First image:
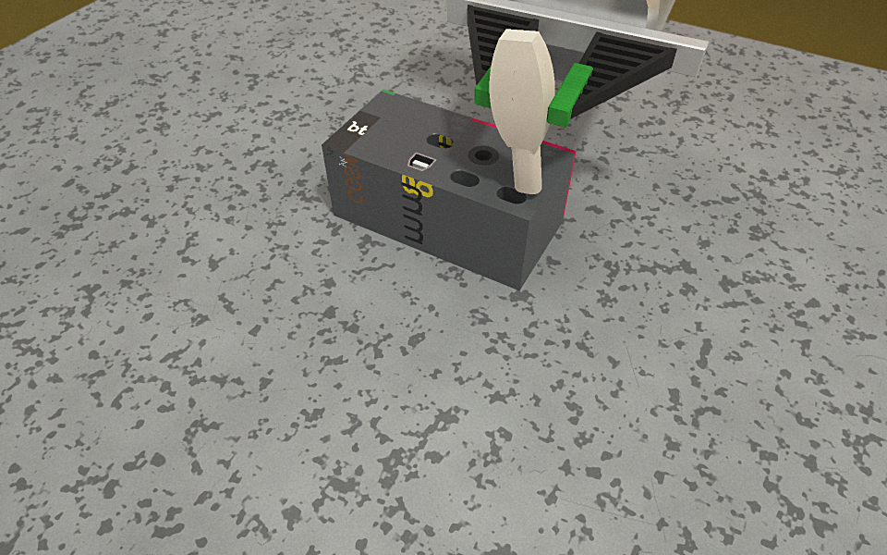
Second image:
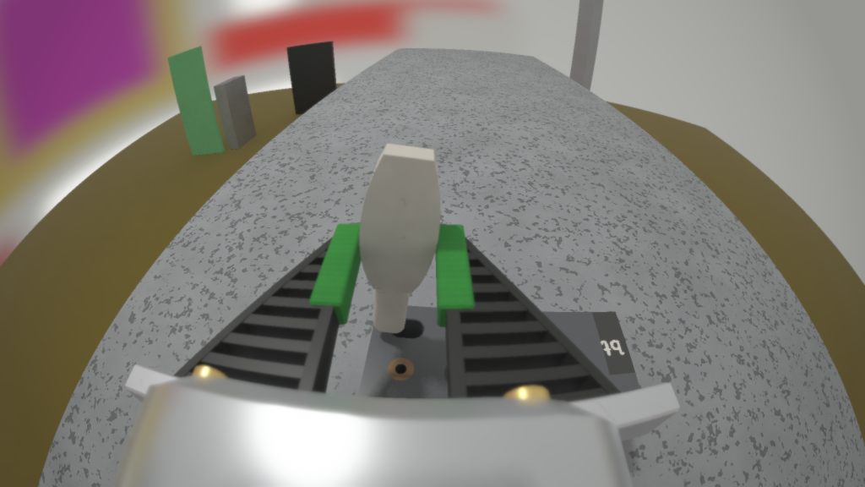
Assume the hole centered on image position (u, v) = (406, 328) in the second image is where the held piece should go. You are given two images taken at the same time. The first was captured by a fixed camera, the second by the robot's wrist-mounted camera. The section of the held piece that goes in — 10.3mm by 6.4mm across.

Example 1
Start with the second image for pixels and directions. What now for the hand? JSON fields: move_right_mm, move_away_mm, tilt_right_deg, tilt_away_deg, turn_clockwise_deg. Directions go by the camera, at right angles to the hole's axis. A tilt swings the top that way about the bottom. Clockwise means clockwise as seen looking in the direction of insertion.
{"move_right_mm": 5.9, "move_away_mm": 0.8, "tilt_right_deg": -8, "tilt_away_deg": -1, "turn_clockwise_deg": 4}
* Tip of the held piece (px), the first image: (528, 188)
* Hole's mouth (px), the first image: (511, 194)
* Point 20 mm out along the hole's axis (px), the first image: (516, 151)
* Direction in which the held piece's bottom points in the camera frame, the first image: [0.14, 0.68, 0.72]
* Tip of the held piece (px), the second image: (388, 325)
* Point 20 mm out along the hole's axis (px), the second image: (403, 289)
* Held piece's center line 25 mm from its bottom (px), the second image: (394, 270)
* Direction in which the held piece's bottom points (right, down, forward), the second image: [-0.16, 0.78, 0.61]
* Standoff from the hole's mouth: 3.9 mm
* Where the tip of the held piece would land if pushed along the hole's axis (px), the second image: (389, 331)
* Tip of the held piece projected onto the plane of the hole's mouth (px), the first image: (527, 196)
